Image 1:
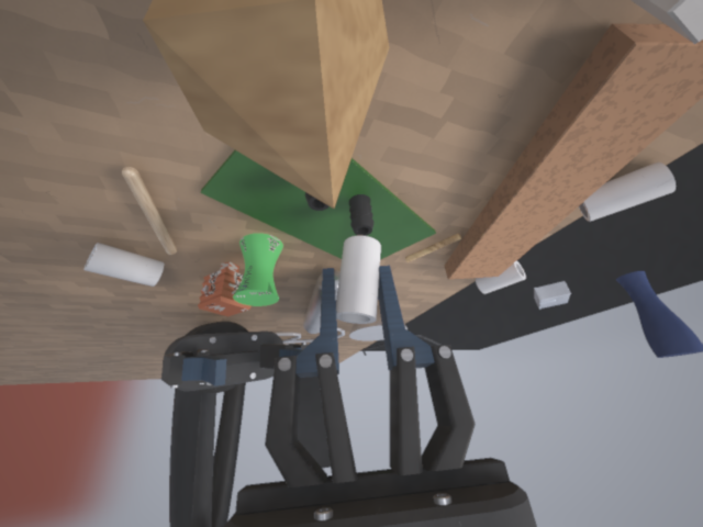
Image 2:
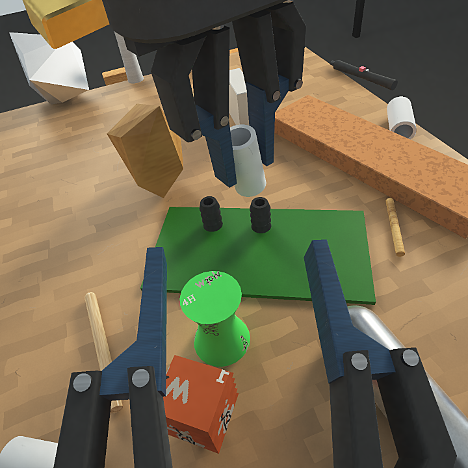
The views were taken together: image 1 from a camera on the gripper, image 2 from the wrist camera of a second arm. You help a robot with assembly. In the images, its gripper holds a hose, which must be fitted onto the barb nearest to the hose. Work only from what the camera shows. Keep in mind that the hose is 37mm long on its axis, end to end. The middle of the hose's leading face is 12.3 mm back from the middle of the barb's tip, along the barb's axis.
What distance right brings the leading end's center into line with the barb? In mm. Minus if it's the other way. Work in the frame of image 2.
4.6
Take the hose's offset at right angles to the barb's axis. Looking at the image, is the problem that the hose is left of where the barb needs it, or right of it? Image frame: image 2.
It's left of it.
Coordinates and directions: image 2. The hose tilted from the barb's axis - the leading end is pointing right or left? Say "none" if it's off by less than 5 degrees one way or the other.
Right
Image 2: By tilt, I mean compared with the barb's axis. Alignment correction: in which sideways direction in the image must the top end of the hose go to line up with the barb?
Right
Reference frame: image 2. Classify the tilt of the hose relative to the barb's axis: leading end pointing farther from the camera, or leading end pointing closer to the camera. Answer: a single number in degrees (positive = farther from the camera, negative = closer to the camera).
9
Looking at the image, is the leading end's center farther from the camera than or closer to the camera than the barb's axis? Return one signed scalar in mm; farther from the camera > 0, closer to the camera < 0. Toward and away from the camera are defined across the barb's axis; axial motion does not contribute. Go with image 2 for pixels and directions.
2.6
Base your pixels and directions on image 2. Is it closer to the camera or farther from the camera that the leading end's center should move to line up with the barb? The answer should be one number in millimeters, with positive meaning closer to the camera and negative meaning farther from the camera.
2.6
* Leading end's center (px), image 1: (362, 245)
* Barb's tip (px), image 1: (363, 231)
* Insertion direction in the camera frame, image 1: [-0.08, -0.87, 0.49]
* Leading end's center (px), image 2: (250, 184)
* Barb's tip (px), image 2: (259, 202)
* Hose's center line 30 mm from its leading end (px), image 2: (240, 147)
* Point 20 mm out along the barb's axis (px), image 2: (257, 176)
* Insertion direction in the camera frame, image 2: [0.10, 0.68, 0.73]
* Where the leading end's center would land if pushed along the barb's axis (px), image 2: (251, 200)
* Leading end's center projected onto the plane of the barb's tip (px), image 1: (360, 225)
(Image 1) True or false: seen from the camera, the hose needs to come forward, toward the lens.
False
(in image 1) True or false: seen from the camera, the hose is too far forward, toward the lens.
True
